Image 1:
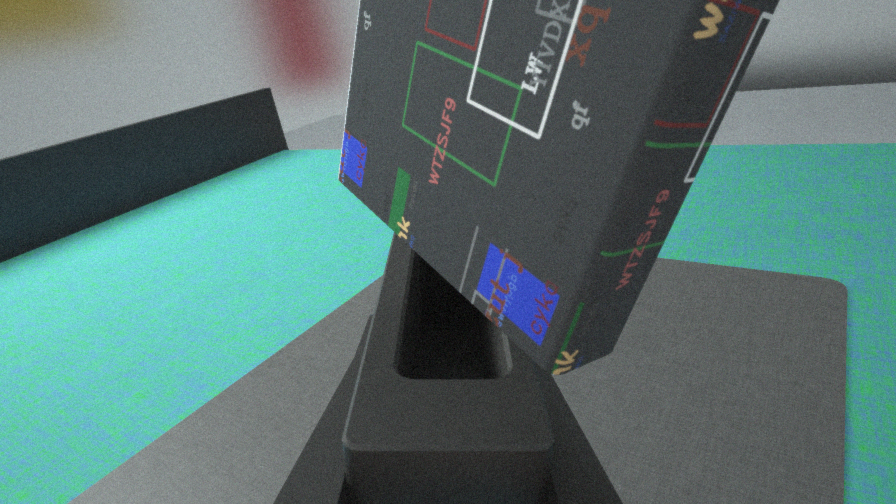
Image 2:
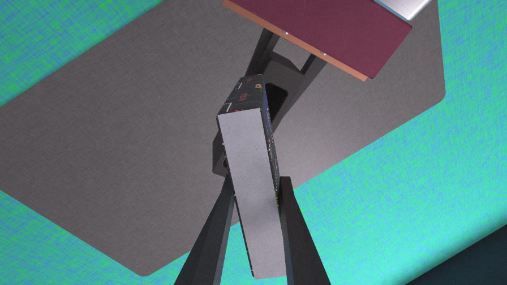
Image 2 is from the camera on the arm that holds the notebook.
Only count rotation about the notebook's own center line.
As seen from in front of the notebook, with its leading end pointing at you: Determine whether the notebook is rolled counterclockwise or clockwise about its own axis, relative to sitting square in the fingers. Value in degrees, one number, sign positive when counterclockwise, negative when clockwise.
-12
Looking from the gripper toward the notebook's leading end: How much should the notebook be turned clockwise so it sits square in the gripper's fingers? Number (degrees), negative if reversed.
+12
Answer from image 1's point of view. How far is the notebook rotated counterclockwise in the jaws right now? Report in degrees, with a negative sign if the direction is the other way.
+12
